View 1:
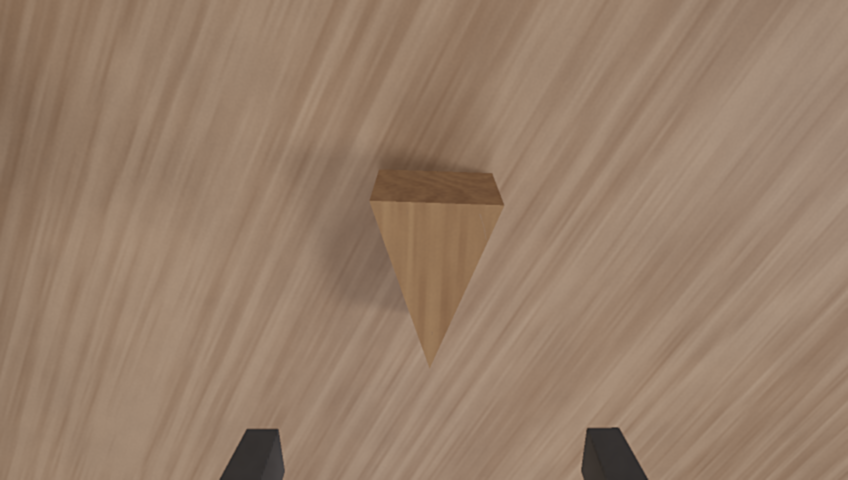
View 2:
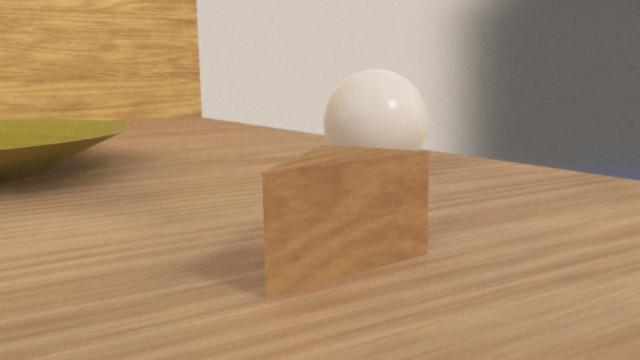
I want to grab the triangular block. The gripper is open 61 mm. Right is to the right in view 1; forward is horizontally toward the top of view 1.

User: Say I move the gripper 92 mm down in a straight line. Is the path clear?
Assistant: Yes
